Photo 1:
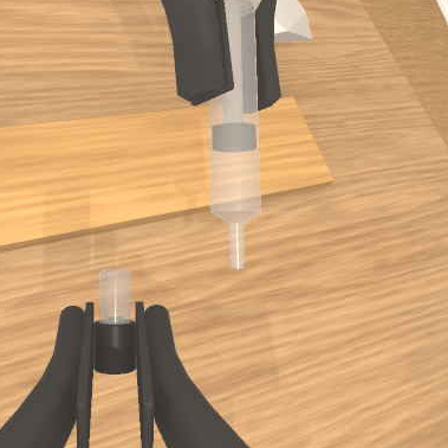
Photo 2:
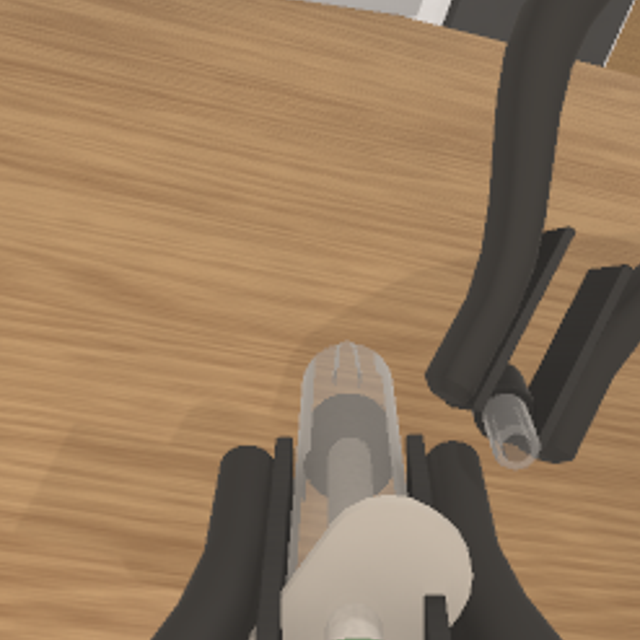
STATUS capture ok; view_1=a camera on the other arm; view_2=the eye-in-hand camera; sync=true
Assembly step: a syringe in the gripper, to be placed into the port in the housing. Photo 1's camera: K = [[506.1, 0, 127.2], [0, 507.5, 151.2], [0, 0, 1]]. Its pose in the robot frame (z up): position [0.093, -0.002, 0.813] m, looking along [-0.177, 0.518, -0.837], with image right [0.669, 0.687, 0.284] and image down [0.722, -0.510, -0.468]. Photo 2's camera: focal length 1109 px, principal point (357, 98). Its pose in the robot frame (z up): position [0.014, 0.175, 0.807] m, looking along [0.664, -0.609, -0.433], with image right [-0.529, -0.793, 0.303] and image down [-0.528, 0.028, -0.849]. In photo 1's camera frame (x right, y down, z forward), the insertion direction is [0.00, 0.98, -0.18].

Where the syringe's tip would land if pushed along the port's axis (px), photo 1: (237, 269)
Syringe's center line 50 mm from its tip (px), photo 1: (232, 83)

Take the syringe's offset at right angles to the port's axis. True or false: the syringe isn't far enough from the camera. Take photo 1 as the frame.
False

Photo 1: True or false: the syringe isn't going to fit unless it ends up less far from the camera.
True
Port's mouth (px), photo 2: (516, 448)
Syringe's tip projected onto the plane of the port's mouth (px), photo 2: (346, 350)
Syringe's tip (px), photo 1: (236, 268)
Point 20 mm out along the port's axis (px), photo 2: (538, 512)
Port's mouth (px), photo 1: (115, 270)
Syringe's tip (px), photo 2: (346, 351)
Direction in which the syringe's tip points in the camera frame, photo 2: [-0.02, -0.12, 0.99]
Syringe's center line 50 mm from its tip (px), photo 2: (350, 505)
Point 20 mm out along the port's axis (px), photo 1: (115, 192)
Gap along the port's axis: 0.4 mm
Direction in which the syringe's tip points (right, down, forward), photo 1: [-0.01, 0.99, -0.16]

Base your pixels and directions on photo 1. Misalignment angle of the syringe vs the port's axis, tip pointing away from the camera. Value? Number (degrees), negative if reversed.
+1

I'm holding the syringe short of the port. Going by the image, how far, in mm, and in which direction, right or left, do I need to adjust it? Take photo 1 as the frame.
31.5 mm, left

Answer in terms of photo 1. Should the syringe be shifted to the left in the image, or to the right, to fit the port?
It should be shifted to the left.

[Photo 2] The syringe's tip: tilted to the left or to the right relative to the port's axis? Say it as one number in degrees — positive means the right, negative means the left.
-1

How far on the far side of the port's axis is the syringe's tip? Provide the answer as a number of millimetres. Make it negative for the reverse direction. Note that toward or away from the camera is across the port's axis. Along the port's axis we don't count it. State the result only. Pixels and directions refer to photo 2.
-21.6

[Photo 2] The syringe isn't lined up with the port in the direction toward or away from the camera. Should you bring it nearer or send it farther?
Farther
